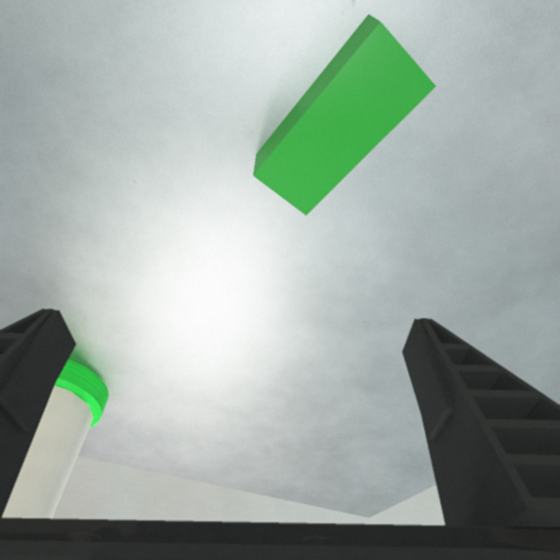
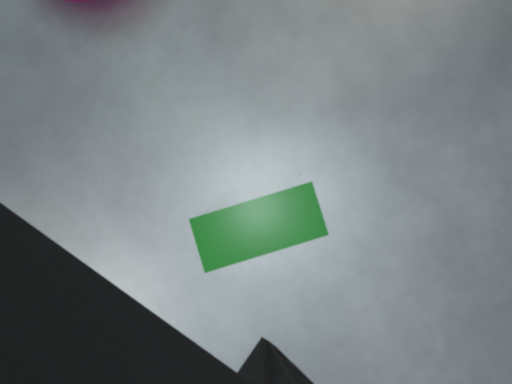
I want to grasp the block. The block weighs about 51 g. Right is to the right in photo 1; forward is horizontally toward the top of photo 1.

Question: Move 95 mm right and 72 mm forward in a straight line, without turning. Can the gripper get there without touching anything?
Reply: Yes.
